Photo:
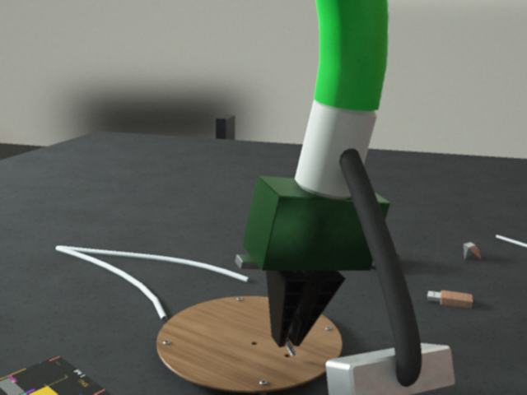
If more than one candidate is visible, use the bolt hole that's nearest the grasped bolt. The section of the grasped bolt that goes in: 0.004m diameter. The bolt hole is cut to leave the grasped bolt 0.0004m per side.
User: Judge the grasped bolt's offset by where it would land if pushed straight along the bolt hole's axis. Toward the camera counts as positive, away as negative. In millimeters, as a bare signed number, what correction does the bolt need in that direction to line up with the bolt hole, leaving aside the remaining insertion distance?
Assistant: -6
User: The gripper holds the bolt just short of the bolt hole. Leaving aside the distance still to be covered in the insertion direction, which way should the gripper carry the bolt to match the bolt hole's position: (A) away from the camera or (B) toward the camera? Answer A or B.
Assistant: A
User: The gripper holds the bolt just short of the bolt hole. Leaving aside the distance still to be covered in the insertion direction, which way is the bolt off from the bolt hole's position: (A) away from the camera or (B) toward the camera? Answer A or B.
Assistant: B
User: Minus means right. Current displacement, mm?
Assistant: -5 mm
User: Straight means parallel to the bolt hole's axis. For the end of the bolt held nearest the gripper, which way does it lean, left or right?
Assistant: left
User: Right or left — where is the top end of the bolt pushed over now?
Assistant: It is pushed over to the left.
